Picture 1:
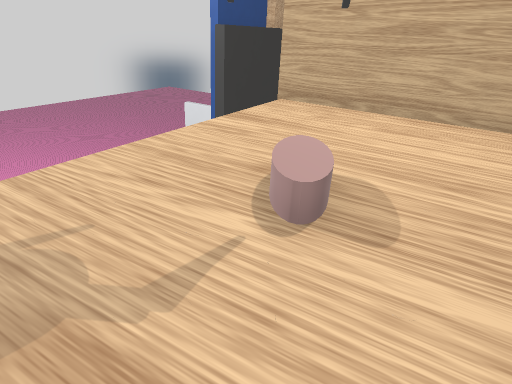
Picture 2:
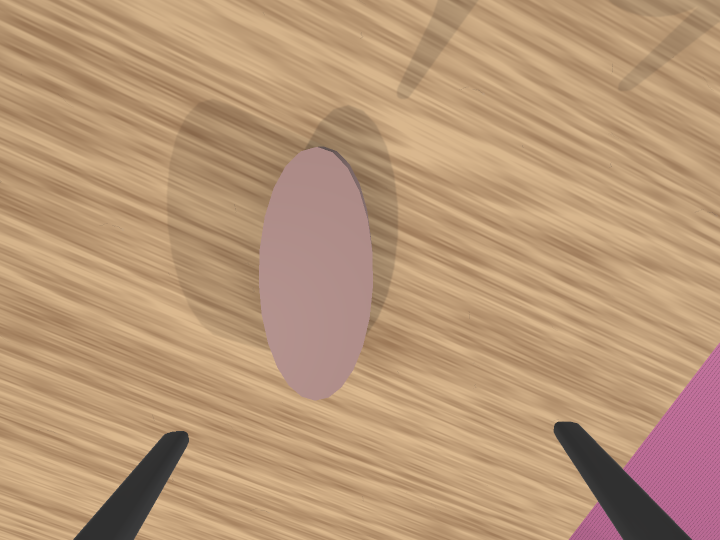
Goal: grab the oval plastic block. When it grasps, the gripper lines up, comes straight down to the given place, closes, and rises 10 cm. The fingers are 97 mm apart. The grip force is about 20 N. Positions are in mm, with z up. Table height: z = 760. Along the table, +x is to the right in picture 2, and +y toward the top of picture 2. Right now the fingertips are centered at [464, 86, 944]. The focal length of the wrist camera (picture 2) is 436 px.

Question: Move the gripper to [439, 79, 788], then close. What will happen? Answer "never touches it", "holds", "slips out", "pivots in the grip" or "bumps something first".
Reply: holds

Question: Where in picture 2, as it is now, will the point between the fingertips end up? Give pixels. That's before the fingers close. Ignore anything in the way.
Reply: [325, 282]

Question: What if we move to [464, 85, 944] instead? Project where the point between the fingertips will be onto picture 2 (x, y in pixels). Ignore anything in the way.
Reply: [370, 436]

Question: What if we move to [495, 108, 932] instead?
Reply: [484, 339]

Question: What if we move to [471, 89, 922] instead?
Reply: [392, 382]
